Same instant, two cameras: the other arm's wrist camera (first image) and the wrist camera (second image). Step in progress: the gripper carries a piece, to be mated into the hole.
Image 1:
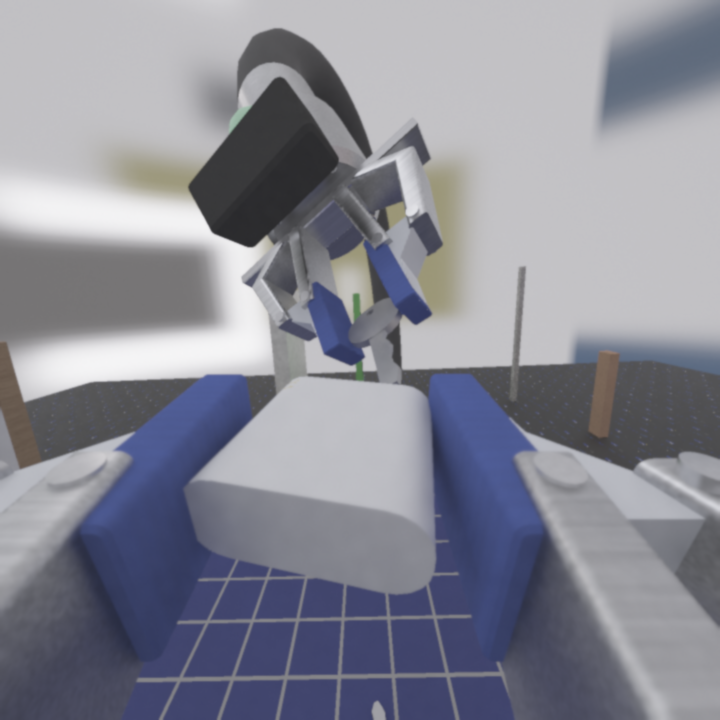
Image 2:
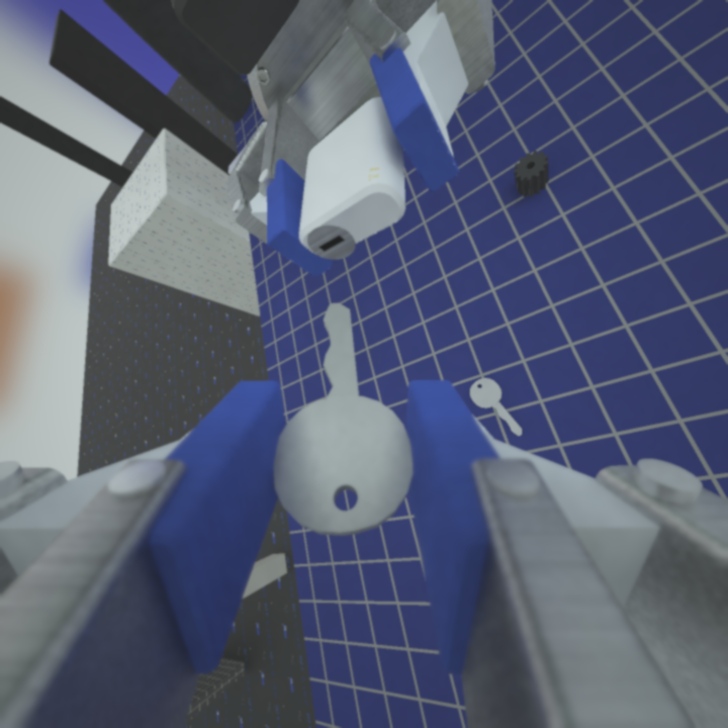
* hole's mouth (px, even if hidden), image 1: (389, 415)
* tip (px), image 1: (395, 385)
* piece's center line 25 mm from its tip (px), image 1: (381, 342)
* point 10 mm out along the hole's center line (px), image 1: (394, 393)
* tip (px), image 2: (334, 306)
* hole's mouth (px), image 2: (331, 243)
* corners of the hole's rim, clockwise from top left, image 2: (318, 246), (339, 234), (345, 240), (324, 251)
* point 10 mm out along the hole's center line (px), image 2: (329, 273)
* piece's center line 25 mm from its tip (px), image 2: (339, 382)
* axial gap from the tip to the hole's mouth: 19 mm
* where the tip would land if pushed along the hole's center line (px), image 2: (338, 247)
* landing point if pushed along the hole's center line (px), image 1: (386, 423)

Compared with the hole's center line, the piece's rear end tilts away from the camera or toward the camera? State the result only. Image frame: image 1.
toward

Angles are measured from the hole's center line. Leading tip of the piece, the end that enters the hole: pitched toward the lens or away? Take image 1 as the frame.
Away

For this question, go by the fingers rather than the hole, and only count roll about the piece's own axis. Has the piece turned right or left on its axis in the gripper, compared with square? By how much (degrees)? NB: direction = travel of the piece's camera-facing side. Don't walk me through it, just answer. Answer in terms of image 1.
1.1° right

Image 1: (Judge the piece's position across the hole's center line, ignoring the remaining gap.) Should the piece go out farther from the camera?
No

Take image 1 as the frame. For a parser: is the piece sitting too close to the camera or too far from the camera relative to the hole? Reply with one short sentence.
It is too far from the camera.

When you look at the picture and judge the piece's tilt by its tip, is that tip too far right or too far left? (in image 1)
The tip is too far right.

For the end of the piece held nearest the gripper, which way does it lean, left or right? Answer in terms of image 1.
left

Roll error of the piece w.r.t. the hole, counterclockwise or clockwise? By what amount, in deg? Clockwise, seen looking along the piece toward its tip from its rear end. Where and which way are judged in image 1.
36.2° clockwise

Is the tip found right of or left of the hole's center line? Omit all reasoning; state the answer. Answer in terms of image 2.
right

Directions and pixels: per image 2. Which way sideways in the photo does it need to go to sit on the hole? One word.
left

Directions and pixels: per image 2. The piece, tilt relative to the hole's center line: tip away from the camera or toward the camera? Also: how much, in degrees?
20.2° away
